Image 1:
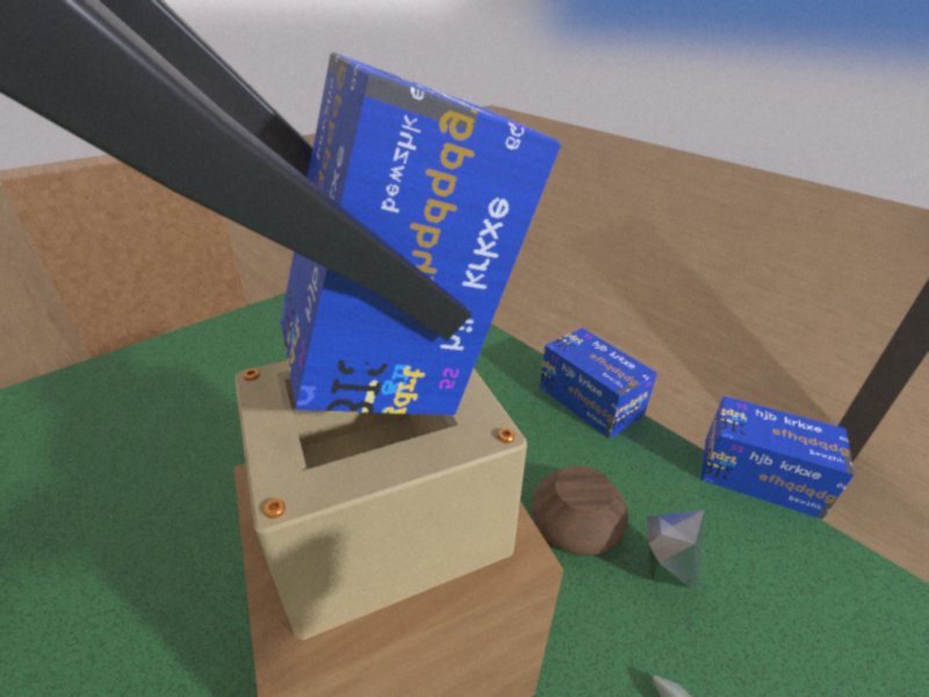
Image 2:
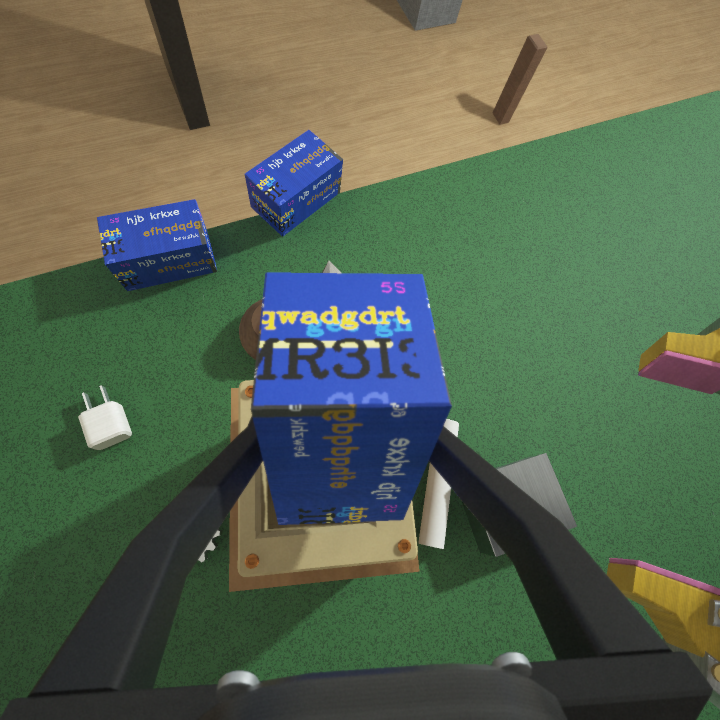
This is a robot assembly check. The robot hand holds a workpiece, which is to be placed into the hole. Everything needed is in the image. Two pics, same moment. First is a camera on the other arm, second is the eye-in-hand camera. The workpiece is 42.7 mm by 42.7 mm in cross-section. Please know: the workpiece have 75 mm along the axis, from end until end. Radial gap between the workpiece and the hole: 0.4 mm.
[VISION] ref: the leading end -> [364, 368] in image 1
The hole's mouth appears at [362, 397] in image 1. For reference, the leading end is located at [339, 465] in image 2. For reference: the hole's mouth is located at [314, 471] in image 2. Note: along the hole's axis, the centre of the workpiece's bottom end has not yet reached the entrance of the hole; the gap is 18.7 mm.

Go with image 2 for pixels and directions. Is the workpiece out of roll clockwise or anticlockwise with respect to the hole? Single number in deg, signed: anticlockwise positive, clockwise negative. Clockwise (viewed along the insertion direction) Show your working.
Across its leading end, its midline runs from [283, 466] to [394, 463]
Matched to the hole, that would run from [283, 469] to [394, 461]
So it's rolled about 3° clockwise
So: -3

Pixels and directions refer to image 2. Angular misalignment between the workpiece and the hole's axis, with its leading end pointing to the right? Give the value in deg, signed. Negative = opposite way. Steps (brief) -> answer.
Leading end at [339, 465]
50 mm back along its center line: [344, 389]
If it were straight, that would be at [352, 447]
The difference has a component of 6.8 px to the left
At about 3.62 px/mm, that's 6.8 / 3.62 = 1.9 mm
Its back end leans asin(1.9 / 50) = 2° that way, so its leading end points to the right
So: 2

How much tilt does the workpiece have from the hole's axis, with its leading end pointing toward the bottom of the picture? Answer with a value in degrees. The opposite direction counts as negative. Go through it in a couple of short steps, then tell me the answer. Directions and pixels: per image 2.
Leading end at [339, 465]
50 mm back along its center line: [344, 389]
If it were straight, that would be at [352, 447]
The difference has a component of 59.8 px toward the top of the picture
At about 3.59 px/mm, that's 59.8 / 3.59 = 16.7 mm
Its back end leans asin(16.7 / 50) = 20° that way, so its leading end points toward the bottom of the picture
So: 20

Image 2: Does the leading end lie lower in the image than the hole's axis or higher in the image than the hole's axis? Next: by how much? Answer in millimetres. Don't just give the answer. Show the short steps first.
Leading end at [339, 465], hole at [314, 471]
Gap along the axis ≈ 18.7 mm
Pushed straight in, it lands at [336, 469]
Its miss has a component of 1.9 px toward the top of the picture
Scale that way ≈ 2.5 px/mm
Offset = 1.9 / 2.5 = 0.8 mm
So: Higher, 0.8 mm
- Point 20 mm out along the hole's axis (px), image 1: [355, 347]
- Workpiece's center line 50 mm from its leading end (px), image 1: [410, 200]
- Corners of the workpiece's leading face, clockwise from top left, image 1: [282, 324], [410, 339], [452, 415], [297, 410]
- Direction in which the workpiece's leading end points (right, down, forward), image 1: [-0.32, 0.84, 0.44]
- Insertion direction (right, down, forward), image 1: [-0.03, 0.80, 0.59]
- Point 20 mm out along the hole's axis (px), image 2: [314, 466]
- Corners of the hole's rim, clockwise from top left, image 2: [259, 421], [362, 415], [371, 522], [260, 532]
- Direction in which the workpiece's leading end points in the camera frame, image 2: [-0.07, 0.62, 0.78]
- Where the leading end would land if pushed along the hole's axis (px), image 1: [370, 415]
